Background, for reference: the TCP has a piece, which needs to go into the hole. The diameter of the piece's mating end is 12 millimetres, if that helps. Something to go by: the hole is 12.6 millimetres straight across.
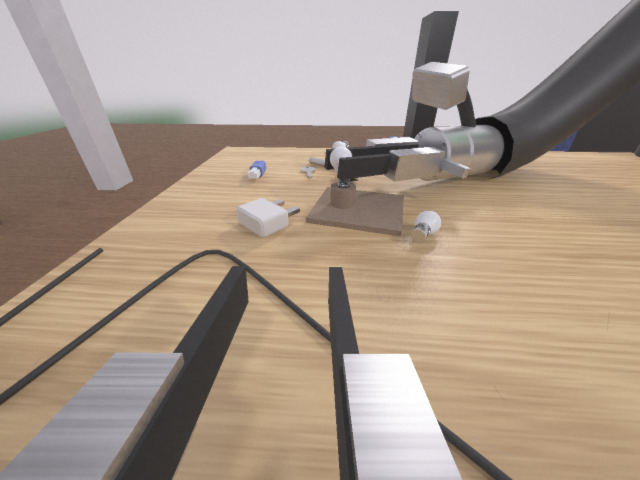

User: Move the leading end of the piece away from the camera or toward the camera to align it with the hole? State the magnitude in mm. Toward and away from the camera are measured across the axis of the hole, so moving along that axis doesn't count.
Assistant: Can't tell exactly from this view: somewhere between 7 mm toward and 4 mm away. I'd look again from closer, or from another side.

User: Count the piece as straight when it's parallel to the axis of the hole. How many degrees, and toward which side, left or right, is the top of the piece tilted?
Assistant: 10 degrees, left

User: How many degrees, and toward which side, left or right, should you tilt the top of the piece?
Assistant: 10 degrees, right
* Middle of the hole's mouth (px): (343, 186)
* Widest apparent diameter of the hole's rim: 13 px
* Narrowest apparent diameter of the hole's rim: 5 px
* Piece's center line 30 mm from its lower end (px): (340, 152)
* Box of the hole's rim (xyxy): [336, 183, 350, 188]
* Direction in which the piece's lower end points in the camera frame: [0.16, 0.86, 0.49]
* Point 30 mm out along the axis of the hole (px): (345, 153)
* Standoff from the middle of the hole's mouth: 1 mm
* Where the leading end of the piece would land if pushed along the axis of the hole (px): (344, 185)
